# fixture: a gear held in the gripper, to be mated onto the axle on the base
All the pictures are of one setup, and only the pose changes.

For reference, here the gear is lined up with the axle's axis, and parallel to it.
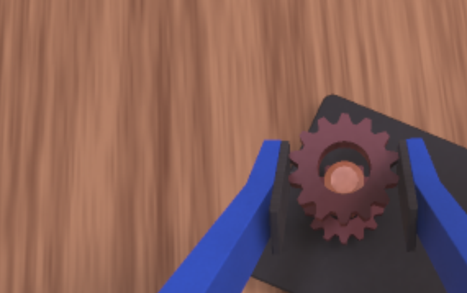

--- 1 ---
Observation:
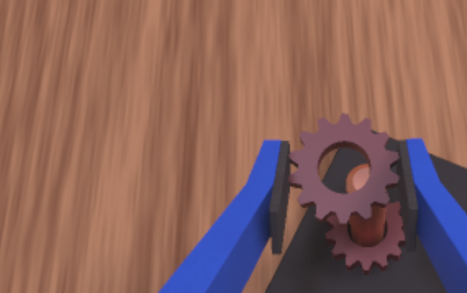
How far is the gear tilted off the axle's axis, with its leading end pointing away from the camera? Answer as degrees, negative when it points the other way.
+11

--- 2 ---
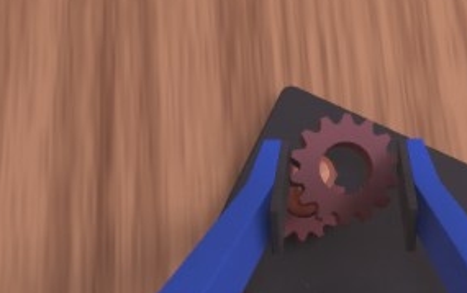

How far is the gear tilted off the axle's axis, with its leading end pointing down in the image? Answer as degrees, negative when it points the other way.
-2

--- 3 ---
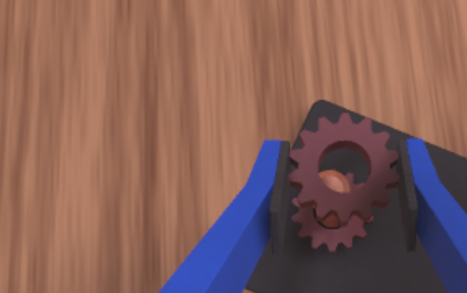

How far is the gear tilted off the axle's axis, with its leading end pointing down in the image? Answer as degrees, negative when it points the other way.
+3
